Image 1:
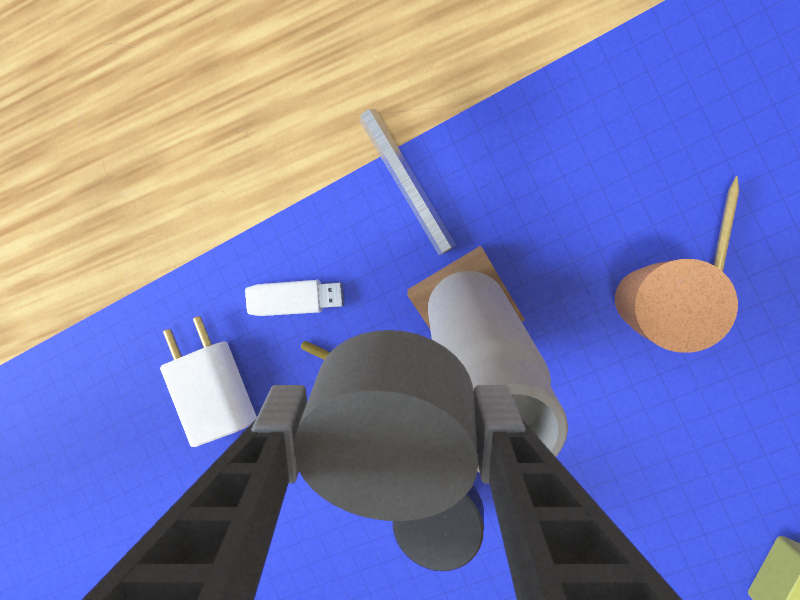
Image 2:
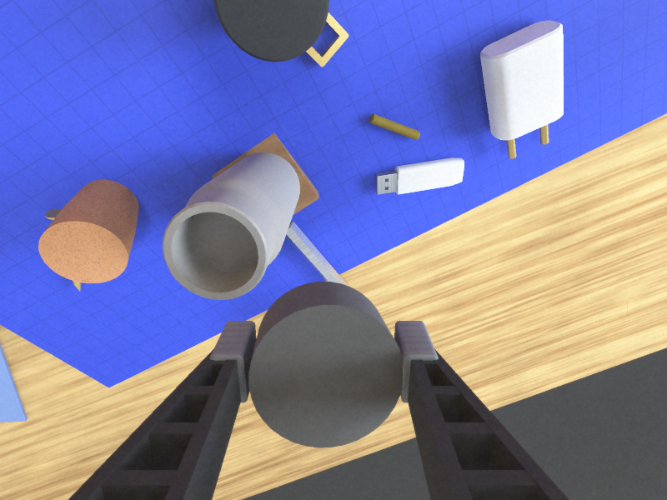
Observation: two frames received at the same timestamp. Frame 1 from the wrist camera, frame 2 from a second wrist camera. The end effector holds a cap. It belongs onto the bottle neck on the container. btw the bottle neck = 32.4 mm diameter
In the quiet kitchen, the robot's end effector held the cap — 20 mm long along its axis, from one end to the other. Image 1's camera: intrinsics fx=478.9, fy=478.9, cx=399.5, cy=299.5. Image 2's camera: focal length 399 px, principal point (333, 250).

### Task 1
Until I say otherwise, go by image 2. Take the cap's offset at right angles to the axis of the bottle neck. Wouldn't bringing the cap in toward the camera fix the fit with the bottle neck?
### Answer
Yes
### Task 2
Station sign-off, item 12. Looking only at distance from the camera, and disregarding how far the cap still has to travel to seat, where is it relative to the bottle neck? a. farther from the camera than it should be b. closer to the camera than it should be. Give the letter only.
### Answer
a
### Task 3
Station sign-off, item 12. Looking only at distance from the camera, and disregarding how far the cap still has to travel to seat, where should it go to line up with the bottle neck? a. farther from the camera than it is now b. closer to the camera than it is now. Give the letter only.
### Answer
b
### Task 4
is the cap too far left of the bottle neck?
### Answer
no
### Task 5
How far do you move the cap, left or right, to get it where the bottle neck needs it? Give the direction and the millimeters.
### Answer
38.6 mm left
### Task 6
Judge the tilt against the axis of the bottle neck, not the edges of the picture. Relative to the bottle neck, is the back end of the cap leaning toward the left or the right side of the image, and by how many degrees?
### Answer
Toward the right side, 2 degrees
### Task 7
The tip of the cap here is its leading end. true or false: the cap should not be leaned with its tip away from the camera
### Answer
true
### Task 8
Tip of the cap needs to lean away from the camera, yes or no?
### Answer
No
